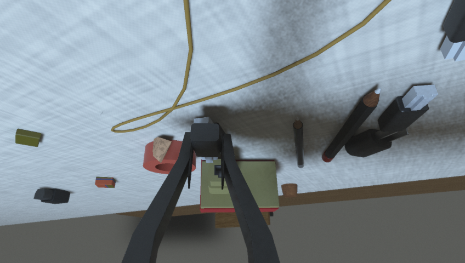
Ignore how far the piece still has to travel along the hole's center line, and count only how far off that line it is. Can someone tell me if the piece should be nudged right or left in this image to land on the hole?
It should be nudged right.
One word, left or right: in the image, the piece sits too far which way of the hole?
left
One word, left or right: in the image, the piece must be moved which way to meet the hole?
right
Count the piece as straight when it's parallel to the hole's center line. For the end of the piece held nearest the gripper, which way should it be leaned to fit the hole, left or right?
right
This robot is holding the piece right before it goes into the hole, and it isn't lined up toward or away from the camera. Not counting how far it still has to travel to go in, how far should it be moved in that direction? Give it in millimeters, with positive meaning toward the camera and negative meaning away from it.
+2.1 mm
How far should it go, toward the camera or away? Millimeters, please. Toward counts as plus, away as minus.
+2.1 mm
